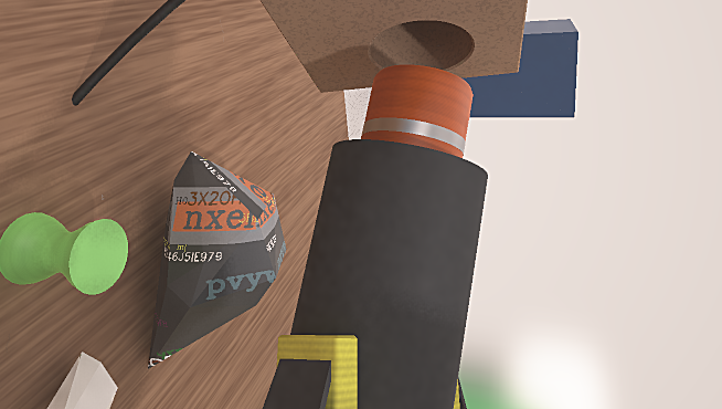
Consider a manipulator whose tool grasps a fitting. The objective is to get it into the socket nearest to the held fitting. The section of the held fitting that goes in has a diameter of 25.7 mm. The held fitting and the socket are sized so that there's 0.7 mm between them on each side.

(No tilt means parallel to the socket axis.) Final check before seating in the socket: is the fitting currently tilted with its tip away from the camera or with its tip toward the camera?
It is tilted with its tip 6° toward the camera.
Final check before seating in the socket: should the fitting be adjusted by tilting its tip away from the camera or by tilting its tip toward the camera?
It should be adjusted by tilting its tip 6° away from the camera.
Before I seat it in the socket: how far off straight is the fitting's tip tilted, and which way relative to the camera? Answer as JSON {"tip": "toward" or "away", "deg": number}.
{"tip": "toward", "deg": 6}
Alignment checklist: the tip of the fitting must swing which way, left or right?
left
